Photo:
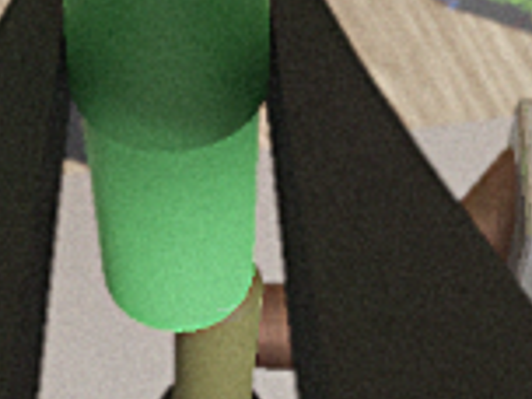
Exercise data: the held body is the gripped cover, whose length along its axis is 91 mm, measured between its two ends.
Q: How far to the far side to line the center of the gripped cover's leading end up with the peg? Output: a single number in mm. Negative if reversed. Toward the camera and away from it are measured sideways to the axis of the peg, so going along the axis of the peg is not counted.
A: 0.3
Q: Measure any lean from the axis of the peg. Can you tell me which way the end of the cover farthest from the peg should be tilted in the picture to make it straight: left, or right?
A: Right
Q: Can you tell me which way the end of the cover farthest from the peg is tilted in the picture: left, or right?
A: Left
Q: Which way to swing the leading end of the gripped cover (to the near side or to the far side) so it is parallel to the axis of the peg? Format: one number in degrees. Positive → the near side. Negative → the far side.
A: 0
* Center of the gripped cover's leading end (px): (178, 266)
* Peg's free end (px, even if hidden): (219, 273)
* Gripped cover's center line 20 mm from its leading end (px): (171, 116)
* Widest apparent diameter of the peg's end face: 49 px
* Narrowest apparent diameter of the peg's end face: 42 px
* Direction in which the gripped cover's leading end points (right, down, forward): [0.03, 0.63, 0.78]
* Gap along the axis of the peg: 1.4 mm
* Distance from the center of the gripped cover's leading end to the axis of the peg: 3.5 mm
